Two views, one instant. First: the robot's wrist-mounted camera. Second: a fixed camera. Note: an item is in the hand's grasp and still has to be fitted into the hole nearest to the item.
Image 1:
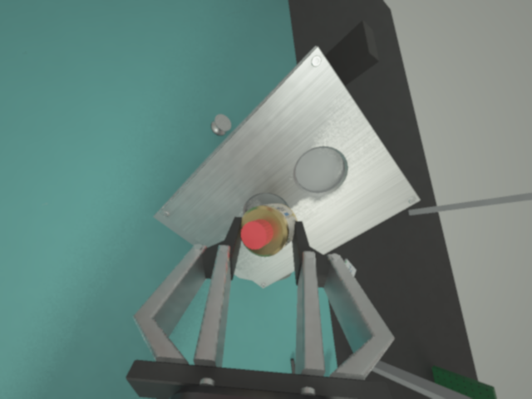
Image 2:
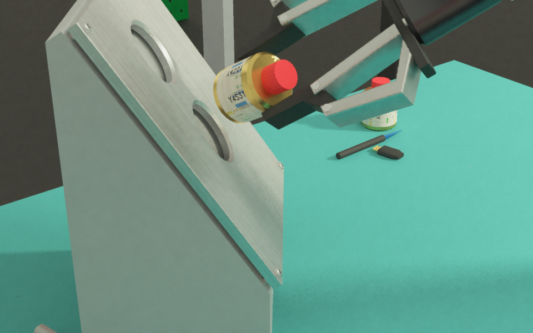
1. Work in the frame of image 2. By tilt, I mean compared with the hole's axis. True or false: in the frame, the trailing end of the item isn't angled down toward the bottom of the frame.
False

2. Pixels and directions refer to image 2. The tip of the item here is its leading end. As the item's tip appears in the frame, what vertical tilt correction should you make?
Tip tilted down

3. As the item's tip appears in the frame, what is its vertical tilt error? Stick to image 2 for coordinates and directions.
Tip tilted up

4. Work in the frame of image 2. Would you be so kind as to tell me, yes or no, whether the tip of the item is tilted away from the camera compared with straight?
Yes

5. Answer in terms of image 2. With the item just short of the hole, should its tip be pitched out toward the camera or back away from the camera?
Out toward the camera

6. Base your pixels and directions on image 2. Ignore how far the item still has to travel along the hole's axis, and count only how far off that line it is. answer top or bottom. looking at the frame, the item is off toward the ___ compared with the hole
top
